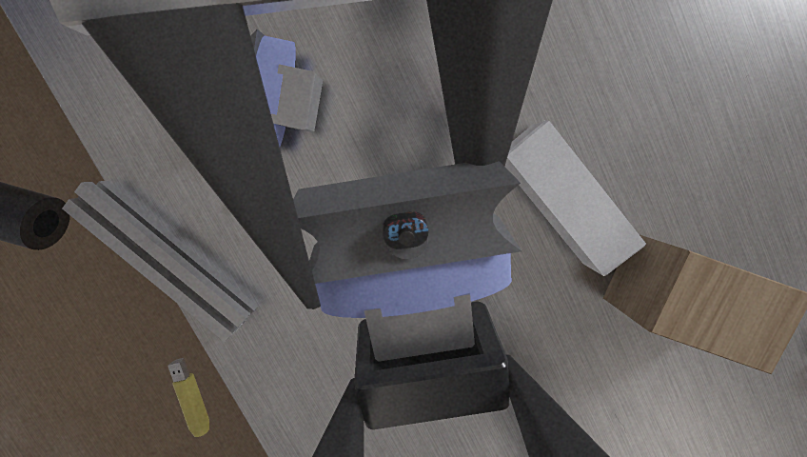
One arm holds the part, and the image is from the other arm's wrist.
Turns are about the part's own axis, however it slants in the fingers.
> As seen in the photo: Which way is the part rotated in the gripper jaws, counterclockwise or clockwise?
Clockwise
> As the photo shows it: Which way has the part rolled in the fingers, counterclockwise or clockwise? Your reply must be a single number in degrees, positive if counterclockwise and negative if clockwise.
-25.6
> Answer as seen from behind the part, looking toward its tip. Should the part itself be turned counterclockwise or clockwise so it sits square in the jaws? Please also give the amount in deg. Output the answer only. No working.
Counterclockwise, 25.6°
